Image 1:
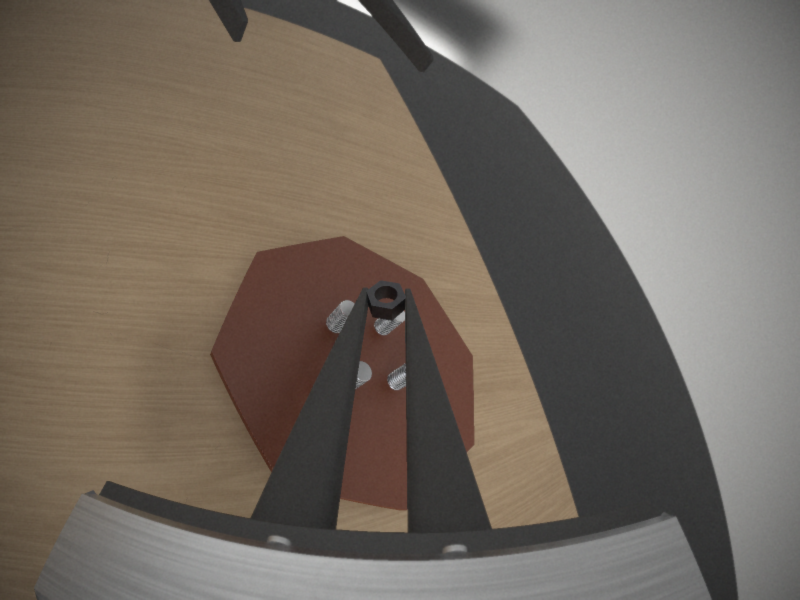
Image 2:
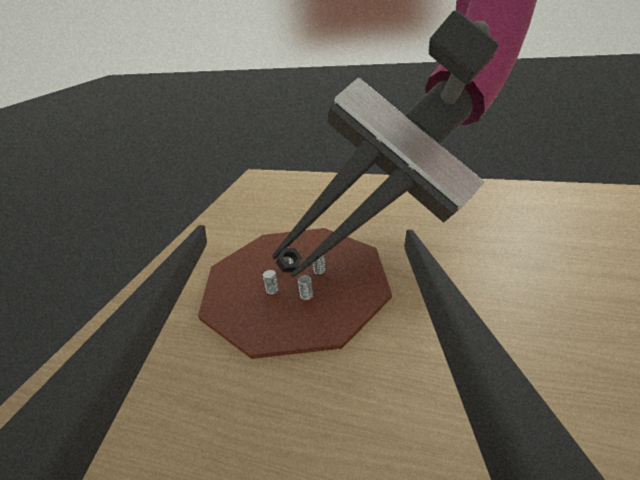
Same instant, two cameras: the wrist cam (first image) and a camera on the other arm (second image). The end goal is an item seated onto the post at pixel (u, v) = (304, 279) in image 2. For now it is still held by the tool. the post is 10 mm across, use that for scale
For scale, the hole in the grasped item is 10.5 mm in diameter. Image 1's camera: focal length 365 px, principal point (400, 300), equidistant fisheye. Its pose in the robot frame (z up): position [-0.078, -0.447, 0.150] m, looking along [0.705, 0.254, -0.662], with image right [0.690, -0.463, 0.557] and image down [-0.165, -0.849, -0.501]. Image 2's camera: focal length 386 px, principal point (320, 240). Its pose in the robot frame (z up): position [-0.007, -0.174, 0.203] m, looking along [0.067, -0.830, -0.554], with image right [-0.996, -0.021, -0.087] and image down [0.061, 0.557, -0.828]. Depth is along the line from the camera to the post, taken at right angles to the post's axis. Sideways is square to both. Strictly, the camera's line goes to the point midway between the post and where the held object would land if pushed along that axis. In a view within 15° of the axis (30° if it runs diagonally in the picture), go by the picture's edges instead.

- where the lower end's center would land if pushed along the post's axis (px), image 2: (289, 273)
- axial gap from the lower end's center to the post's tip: 10.4 mm
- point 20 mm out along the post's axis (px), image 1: (370, 286)
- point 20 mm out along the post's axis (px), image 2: (301, 257)
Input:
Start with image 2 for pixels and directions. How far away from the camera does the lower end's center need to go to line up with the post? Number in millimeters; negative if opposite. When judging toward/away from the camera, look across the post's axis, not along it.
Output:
-9.1
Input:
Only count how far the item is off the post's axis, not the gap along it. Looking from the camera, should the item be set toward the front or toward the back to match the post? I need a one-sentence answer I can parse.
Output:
It should be set toward the front.
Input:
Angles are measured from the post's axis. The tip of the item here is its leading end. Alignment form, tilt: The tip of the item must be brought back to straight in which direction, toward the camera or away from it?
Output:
The tip must be brought back 27° toward the camera.
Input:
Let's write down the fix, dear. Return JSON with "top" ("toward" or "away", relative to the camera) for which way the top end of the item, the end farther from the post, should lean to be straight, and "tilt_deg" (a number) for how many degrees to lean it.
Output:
{"top": "away", "tilt_deg": 27}
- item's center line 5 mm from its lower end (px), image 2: (289, 259)
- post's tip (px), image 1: (349, 308)
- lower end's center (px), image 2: (287, 262)
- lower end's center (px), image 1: (386, 306)
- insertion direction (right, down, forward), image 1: [-0.56, 0.50, 0.66]
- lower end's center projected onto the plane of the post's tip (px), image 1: (375, 316)
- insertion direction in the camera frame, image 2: [0.09, 0.83, 0.55]
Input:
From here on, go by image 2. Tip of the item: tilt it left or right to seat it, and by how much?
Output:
Right by 19°
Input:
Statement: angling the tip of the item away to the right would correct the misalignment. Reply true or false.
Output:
true
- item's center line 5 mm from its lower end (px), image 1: (386, 299)
